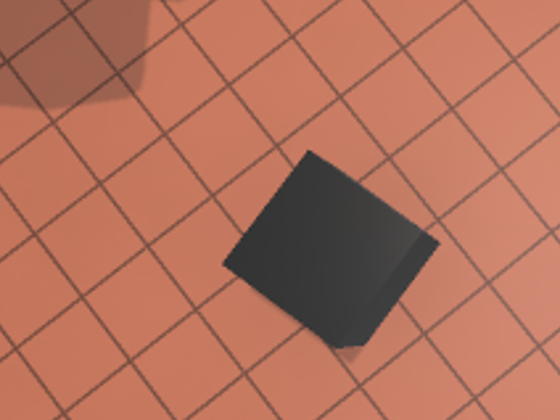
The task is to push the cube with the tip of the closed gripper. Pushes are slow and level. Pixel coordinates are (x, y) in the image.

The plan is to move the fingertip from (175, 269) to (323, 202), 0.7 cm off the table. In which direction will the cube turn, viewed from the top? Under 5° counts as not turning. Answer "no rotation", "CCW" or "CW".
CW
